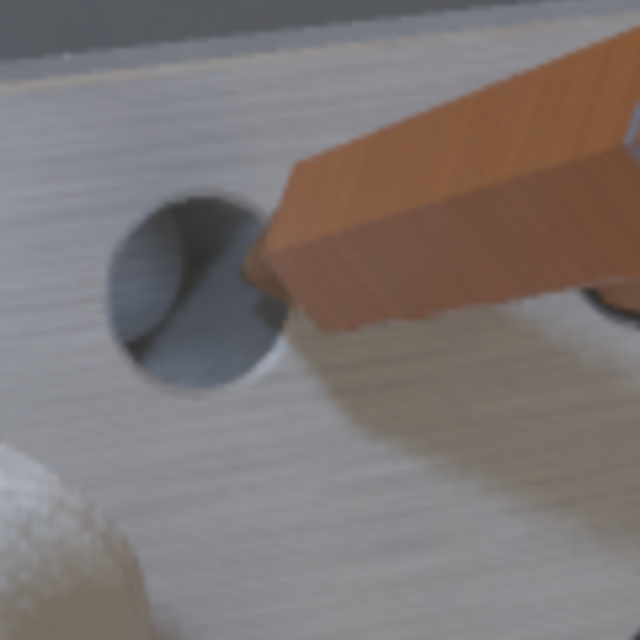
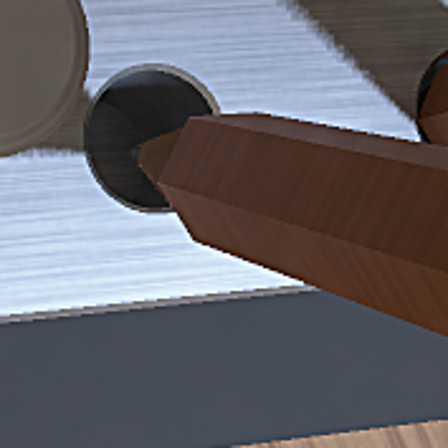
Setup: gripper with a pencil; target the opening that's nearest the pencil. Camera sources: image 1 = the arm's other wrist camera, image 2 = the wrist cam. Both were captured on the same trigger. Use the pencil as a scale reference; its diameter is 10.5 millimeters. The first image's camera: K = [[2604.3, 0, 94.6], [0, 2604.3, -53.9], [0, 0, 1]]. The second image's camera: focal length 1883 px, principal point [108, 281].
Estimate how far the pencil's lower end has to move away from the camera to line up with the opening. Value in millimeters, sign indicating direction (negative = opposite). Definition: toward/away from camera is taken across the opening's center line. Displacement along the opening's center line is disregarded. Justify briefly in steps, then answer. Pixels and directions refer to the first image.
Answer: The first image: leading end at [246, 273], opening at [204, 293]
The second image: leading end at [136, 152], opening at [155, 138]
Let g be the gap along the axis, d the offset away from the first image's camera, and s the offset downward in the first image
s ≈ -1.9 mm
In the first image it looks 2.1 mm out along the axis: 0.34 g + 0.94 d + 0.02 s = 2.1
In the second image it looks -1.8 mm out along the axis: 0.32 g - 0.77 d + 0.55 s = -1.8
Solving: g = 1.7 mm, d = 1.7 mm
=> -1.7

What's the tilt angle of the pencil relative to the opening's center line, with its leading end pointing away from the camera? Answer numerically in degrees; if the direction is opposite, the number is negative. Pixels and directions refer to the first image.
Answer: 5

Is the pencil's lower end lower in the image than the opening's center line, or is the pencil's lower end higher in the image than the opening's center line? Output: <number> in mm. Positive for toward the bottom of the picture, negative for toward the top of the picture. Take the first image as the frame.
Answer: -1.9

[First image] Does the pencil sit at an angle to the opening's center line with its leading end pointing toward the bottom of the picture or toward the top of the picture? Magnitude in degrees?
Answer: Down, 9 degrees
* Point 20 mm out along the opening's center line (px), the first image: [326, 332]
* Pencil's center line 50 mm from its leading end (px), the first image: [598, 171]
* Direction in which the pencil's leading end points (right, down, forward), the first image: [-0.24, 0.20, 0.95]
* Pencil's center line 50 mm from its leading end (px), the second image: [424, 231]
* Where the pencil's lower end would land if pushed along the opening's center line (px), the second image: [131, 153]
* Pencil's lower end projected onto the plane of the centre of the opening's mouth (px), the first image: [237, 270]

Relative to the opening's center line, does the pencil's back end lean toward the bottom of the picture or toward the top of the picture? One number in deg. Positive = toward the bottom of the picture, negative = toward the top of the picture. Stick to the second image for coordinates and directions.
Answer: 11

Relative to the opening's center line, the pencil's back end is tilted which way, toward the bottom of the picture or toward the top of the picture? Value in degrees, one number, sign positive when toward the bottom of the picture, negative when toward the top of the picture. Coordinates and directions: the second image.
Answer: 11
